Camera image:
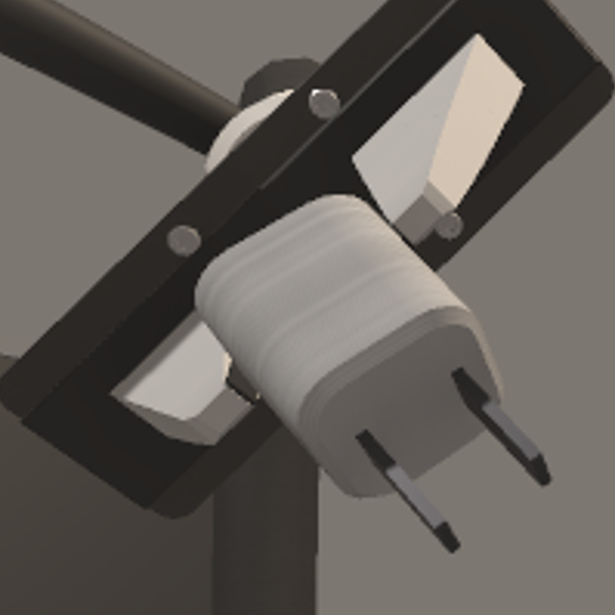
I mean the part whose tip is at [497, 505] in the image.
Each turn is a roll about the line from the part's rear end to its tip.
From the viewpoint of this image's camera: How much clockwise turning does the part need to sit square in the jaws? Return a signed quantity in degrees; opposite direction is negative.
-18
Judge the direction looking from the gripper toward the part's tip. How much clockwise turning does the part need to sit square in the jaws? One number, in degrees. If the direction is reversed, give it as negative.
18
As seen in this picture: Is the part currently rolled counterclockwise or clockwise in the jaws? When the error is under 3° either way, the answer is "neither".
clockwise
